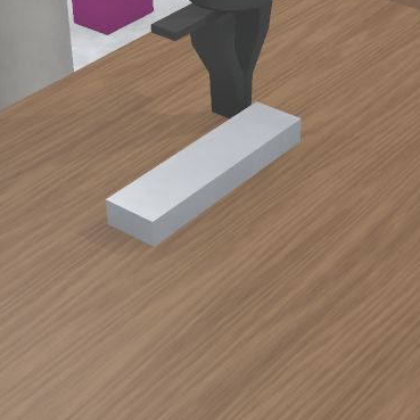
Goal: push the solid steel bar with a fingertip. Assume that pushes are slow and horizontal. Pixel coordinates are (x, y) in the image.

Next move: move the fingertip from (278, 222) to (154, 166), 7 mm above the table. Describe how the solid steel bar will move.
It slides, and turns clockwise by about 45° (seen from above).
